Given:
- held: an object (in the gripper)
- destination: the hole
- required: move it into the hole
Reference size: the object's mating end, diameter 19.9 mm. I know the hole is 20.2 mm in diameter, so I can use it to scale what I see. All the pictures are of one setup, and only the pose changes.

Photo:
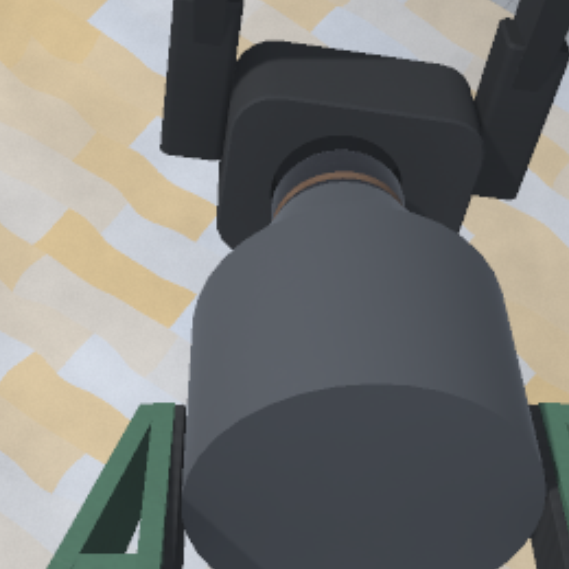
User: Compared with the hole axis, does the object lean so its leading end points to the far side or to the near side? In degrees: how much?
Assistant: 0°
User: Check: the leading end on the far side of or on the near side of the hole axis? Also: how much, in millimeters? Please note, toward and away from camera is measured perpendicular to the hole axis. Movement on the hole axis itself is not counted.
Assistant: 0.0 mm
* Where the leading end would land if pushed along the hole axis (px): (336, 194)
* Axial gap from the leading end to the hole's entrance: 2.8 mm

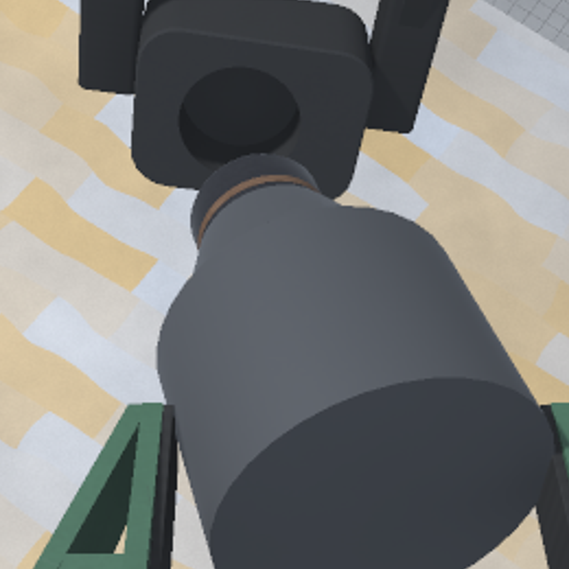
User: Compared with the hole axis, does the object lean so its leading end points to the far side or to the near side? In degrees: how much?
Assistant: 0°
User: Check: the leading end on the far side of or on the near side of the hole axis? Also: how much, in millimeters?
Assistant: 0.5 mm to the near side
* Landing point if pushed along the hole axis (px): (254, 122)
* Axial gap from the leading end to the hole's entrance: 24.1 mm

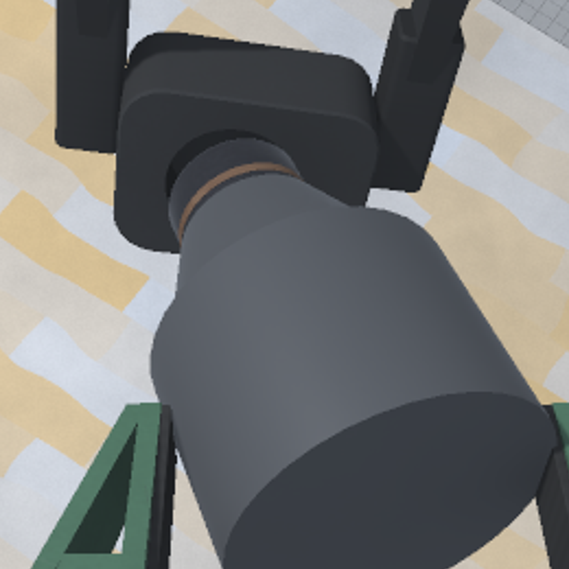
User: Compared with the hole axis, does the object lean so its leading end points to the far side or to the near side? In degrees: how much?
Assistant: 3° to the near side
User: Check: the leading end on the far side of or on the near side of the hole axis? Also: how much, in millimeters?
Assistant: 2.2 mm to the near side
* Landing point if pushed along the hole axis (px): (232, 176)
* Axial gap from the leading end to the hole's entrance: 4.4 mm

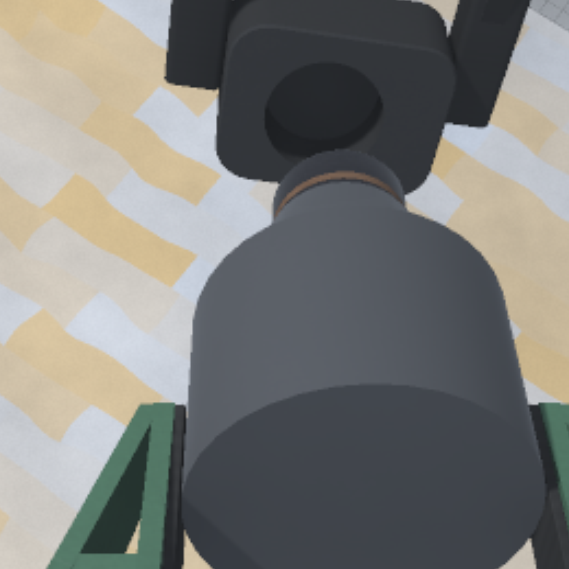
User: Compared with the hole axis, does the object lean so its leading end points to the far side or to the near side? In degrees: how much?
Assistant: 0°
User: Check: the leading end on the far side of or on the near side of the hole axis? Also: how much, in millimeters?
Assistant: 1.7 mm to the near side
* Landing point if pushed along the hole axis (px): (330, 108)
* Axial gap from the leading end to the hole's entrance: 27.3 mm

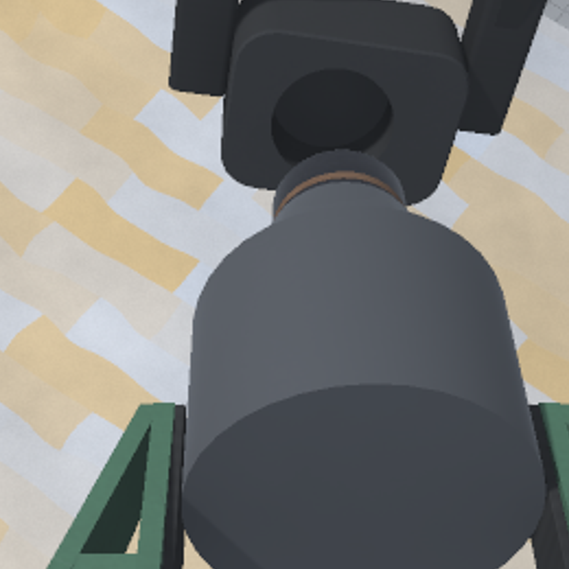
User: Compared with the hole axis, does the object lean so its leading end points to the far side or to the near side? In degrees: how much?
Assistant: 0°
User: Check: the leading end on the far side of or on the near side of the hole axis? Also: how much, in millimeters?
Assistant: 0.0 mm
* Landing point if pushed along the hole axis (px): (332, 125)
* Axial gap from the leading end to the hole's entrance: 21.9 mm

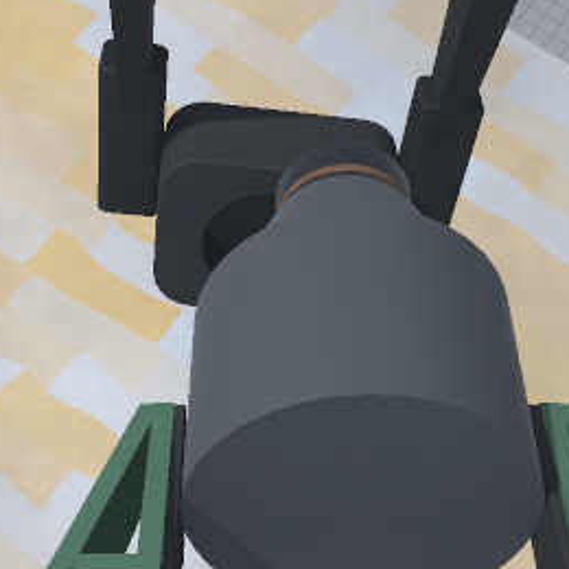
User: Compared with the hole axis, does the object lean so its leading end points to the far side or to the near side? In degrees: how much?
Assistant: 2° to the near side
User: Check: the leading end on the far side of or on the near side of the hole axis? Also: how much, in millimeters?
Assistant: 10.9 mm to the near side
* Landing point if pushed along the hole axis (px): (341, 186)
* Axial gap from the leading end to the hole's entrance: 2.3 mm

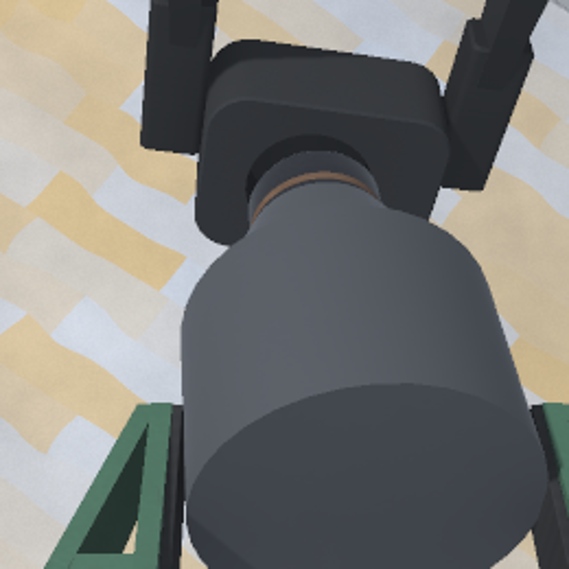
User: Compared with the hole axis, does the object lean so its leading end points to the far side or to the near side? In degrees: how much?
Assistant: 3° to the far side
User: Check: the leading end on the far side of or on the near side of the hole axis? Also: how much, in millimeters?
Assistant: 3.9 mm to the near side
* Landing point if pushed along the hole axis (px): (312, 168)
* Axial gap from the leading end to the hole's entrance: 9.1 mm

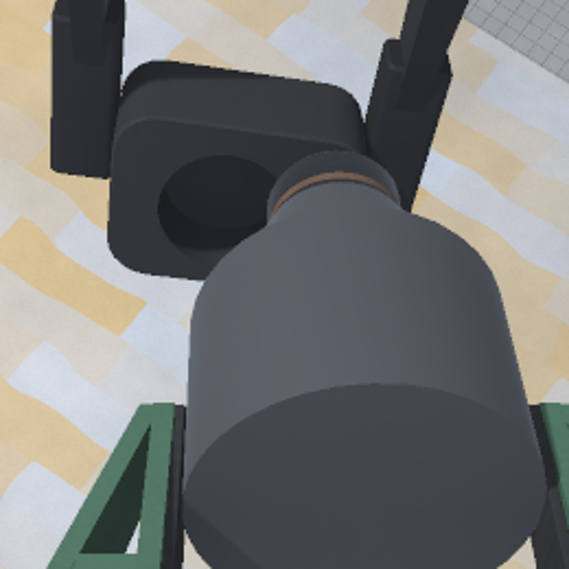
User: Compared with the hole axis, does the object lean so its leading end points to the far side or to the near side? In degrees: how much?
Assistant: 0°
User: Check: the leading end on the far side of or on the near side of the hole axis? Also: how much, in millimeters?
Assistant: 1.8 mm to the near side
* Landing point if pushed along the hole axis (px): (332, 201)
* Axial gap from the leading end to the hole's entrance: 1.1 mm
